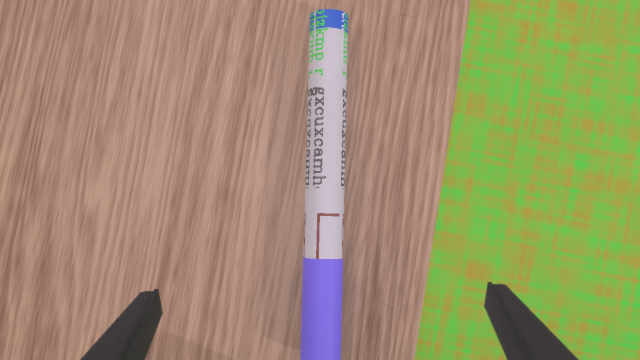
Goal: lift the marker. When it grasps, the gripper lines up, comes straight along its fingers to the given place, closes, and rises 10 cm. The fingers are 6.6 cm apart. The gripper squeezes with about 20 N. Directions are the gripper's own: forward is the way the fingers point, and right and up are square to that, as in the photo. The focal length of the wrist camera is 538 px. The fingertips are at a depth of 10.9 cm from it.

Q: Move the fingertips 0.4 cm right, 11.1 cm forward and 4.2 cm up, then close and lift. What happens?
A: The fingers miss it, and close on air.

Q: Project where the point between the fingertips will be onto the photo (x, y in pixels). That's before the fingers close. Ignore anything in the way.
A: [328, 3]

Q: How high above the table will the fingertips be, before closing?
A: 4.1 cm

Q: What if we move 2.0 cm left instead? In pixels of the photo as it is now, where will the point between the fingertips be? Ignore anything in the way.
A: [222, 299]

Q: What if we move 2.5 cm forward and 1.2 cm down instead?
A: [322, 271]

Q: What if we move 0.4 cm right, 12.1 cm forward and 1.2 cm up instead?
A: [328, 76]

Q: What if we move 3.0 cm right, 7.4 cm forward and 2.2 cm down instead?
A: [409, 208]

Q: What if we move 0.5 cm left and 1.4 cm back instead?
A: [295, 345]

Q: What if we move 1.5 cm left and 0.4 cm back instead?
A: [246, 310]

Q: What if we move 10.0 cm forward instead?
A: [319, 125]
